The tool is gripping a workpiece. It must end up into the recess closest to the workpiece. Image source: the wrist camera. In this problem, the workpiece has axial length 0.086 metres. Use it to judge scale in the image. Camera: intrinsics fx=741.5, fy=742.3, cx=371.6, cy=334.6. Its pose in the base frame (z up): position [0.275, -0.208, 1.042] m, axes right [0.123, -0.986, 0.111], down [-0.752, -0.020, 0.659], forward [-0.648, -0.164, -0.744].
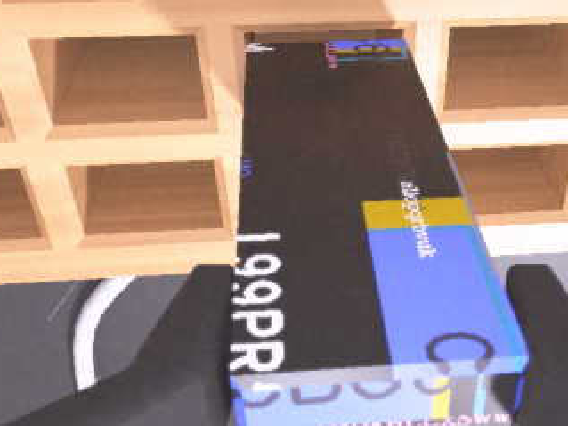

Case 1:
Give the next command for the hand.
It's lined up and straight, so push it straight in.

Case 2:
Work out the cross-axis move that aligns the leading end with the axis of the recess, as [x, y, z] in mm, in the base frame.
[0.0, 0.1, 0.0]

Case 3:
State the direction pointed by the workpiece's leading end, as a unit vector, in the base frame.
[0.00, 0.00, -1.00]

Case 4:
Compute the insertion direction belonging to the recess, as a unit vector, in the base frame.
[0.00, 0.00, -1.00]

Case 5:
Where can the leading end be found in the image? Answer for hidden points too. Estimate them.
(327, 81)

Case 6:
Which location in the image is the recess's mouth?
(326, 78)

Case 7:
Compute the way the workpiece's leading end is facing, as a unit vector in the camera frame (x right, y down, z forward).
[-0.11, -0.66, 0.75]

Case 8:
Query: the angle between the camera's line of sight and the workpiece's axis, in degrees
23

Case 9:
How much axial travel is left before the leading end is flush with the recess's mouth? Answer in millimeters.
1.5 mm

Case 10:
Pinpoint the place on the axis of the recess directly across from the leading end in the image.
(327, 81)

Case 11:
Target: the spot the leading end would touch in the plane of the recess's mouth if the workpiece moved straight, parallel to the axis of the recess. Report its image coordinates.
(327, 78)
